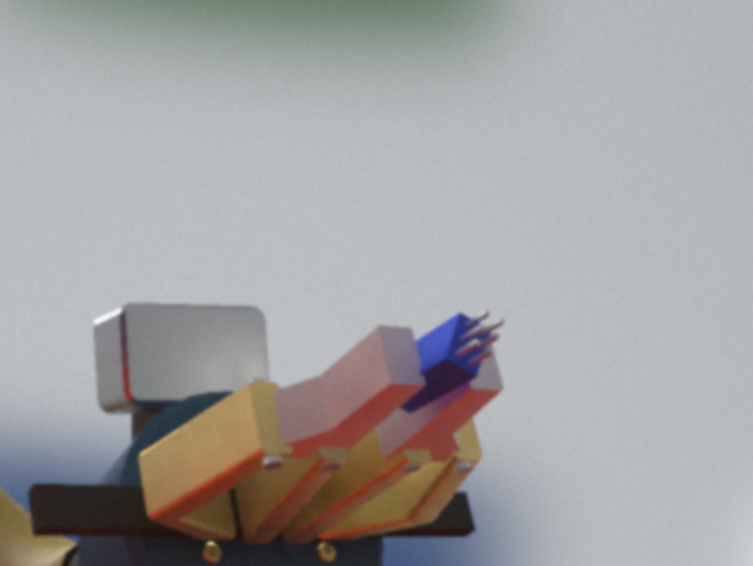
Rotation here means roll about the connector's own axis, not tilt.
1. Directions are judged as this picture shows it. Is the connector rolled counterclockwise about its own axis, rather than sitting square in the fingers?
no

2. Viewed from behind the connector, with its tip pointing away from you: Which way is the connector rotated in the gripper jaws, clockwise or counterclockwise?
counterclockwise
